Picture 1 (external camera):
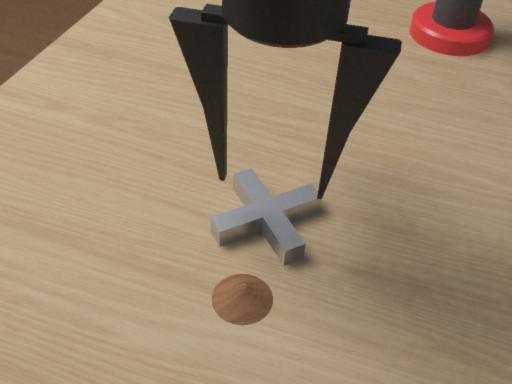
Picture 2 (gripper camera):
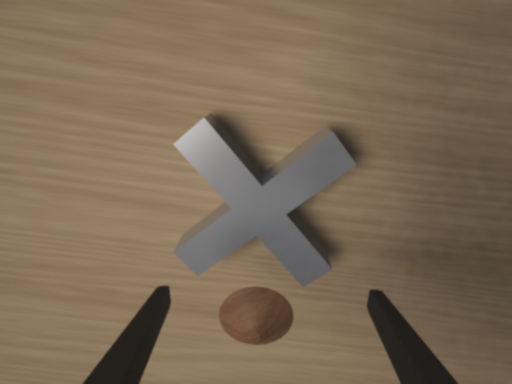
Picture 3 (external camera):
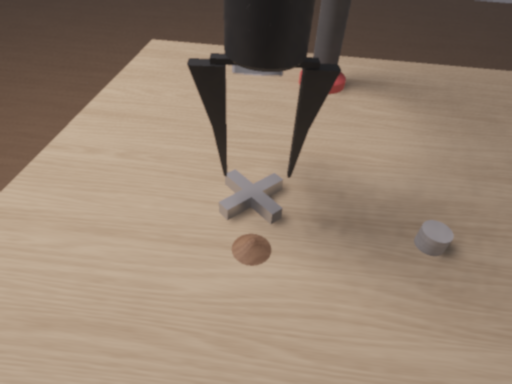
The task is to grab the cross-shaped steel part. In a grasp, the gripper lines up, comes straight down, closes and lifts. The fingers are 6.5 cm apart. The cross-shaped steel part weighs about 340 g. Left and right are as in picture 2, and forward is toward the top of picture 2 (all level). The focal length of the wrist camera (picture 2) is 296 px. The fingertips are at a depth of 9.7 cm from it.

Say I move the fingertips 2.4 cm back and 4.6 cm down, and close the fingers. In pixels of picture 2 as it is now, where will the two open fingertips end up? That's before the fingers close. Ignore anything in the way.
(201, 270) and (330, 272)

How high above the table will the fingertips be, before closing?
0.6 cm

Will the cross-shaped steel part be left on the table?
Yes
